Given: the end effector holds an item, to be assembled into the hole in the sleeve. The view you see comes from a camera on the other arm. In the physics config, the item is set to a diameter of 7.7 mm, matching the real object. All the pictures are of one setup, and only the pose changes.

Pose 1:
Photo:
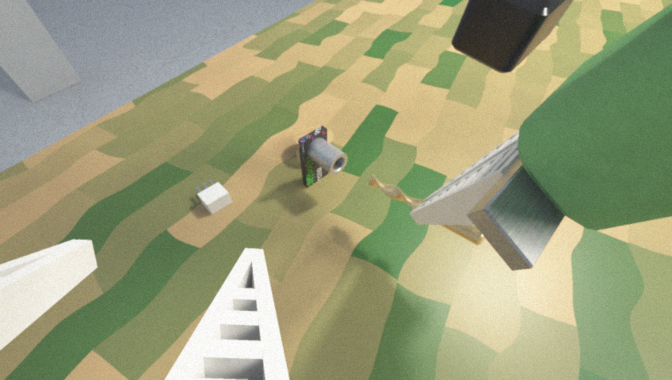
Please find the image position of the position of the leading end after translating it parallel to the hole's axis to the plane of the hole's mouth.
[343, 160]

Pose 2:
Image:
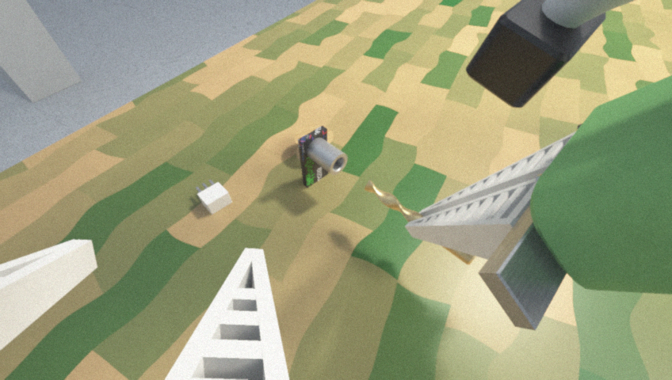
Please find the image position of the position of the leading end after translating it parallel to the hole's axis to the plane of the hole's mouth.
[338, 164]

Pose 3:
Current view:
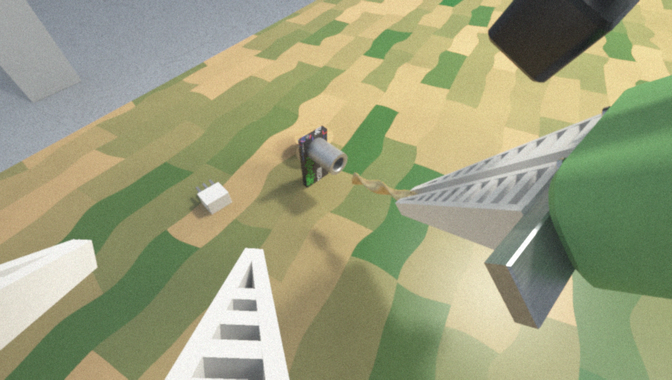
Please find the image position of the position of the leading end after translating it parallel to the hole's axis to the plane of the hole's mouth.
[333, 163]

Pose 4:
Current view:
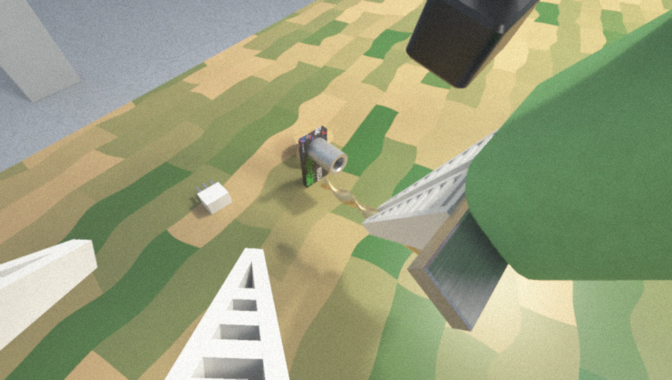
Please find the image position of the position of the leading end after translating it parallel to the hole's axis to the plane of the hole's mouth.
[311, 172]
